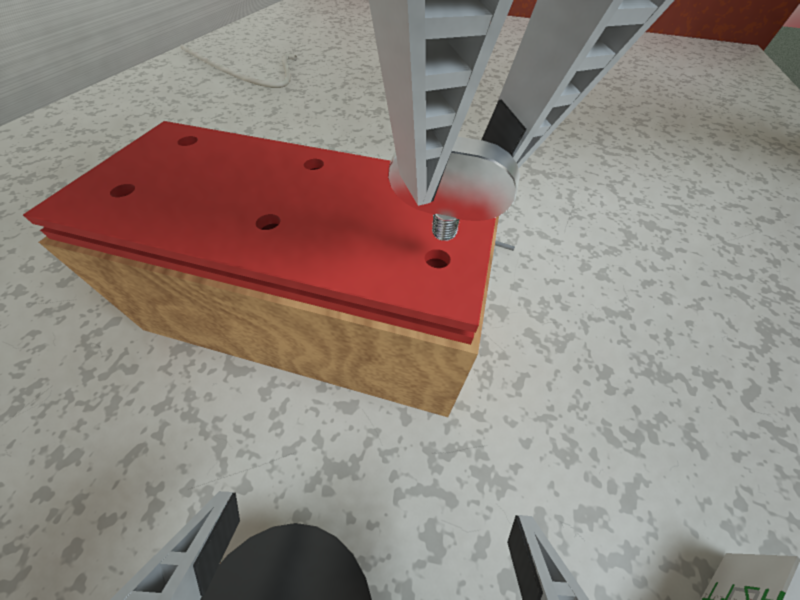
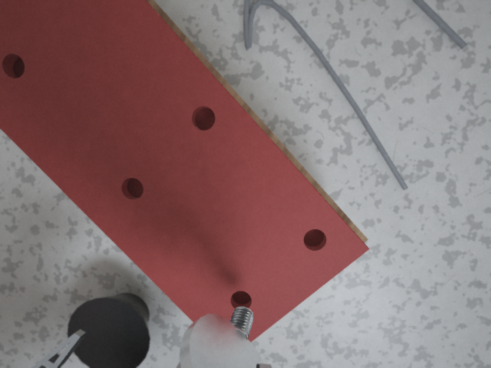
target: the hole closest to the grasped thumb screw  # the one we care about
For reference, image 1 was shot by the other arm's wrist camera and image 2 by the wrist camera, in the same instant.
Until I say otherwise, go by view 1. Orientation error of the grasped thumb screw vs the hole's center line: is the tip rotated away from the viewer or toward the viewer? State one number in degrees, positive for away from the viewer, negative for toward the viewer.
14
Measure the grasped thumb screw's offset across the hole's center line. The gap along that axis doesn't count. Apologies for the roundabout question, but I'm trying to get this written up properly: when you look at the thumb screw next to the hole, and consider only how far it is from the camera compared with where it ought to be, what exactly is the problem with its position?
It's too far from the camera
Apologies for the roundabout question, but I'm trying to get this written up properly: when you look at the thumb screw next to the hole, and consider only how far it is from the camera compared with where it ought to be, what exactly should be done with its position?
Move it closer to the camera
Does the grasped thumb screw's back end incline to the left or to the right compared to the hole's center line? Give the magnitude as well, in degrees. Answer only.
left, 1 deg
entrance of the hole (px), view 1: (437, 258)
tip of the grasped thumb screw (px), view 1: (444, 231)
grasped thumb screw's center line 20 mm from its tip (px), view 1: (450, 185)
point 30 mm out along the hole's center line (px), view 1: (450, 179)
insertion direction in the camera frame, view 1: [-0.02, 0.59, 0.81]
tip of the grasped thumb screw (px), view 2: (243, 314)
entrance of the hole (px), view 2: (241, 300)
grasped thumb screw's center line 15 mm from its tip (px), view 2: (232, 348)
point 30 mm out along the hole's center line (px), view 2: (233, 355)
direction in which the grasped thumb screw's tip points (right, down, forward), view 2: [0.23, -0.31, 0.92]
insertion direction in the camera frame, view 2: [0.06, -0.16, 0.99]
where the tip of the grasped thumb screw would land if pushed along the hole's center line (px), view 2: (245, 298)
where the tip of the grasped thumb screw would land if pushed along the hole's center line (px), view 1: (440, 254)
